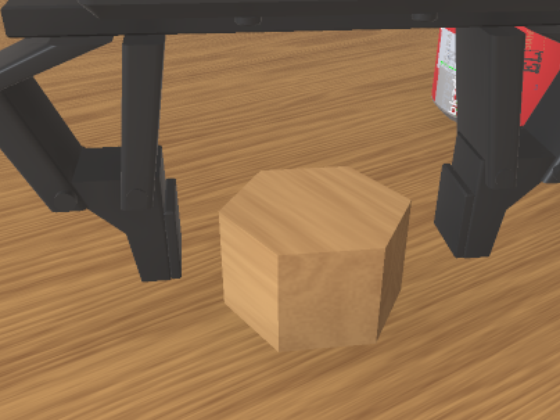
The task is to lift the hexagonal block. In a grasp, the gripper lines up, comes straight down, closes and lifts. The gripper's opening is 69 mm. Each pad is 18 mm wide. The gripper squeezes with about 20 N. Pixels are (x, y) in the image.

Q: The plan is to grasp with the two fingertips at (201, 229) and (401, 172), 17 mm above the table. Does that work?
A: No.
